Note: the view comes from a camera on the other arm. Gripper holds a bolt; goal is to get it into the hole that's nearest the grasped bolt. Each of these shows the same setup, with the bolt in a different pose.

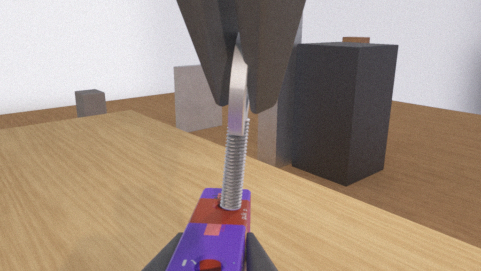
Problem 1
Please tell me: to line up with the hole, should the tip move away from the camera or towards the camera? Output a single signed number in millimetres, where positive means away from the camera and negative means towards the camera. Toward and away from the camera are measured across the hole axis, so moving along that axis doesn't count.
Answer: 3.0
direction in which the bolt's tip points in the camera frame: [-0.10, 0.97, 0.21]

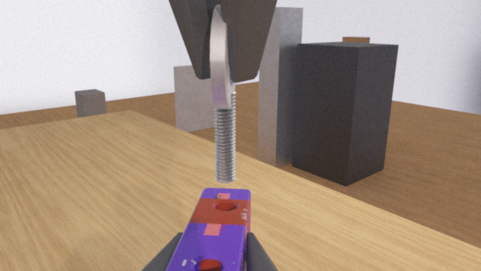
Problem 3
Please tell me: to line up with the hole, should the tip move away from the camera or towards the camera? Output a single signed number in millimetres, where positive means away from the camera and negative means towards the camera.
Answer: -2.3
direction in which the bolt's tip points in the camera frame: [-0.01, 0.97, 0.24]

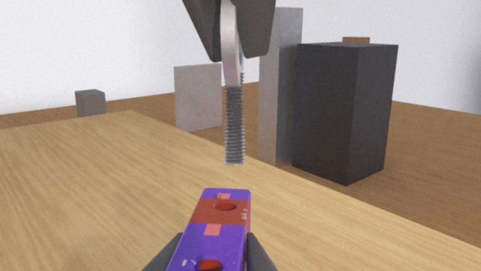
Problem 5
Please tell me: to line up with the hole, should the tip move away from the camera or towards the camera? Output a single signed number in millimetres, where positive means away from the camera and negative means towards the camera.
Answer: 1.0
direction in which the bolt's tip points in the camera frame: [0.01, 1.00, 0.07]

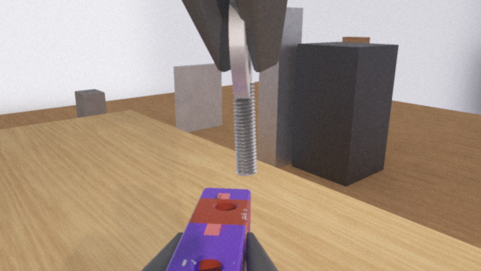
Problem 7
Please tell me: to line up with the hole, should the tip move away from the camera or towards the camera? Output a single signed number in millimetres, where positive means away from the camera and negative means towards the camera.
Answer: 1.5
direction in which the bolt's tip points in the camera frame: [0.04, 0.98, 0.21]

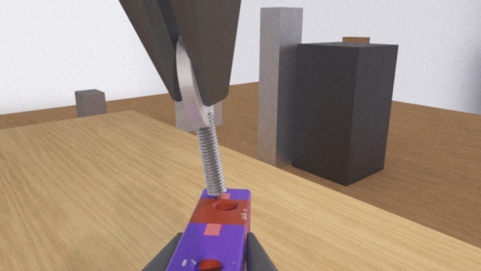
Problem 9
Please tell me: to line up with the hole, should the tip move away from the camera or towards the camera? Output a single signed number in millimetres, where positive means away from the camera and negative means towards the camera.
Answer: -10.5
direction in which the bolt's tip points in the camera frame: [0.15, 0.96, 0.22]

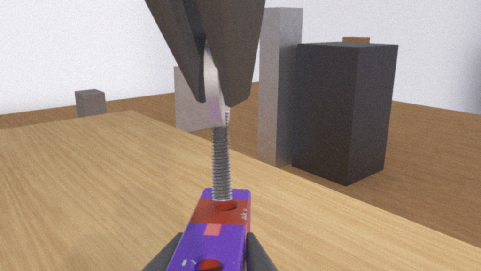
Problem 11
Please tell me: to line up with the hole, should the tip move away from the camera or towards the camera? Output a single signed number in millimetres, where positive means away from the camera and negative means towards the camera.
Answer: -1.1
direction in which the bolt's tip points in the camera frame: [0.03, 1.00, 0.00]

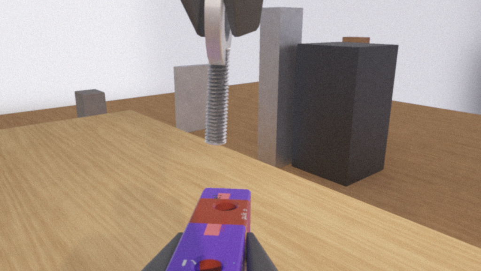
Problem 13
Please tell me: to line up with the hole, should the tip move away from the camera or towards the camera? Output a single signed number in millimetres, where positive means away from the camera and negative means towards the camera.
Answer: 0.7
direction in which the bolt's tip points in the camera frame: [-0.06, 0.97, 0.25]

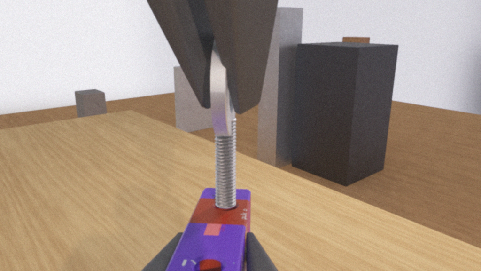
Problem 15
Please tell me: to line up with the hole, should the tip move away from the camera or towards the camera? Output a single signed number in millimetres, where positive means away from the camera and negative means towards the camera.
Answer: 0.0
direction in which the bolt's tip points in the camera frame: [-0.01, 0.97, 0.24]
